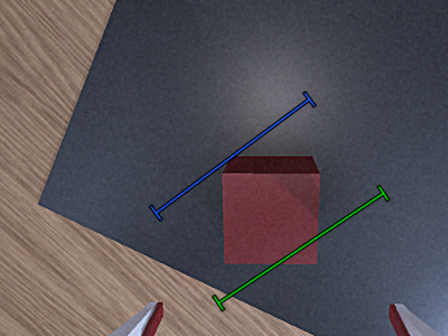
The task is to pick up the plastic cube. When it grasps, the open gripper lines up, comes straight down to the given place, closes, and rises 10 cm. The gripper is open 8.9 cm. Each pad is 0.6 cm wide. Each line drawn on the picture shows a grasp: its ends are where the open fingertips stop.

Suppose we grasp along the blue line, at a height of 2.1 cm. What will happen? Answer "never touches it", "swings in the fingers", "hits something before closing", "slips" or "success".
slips
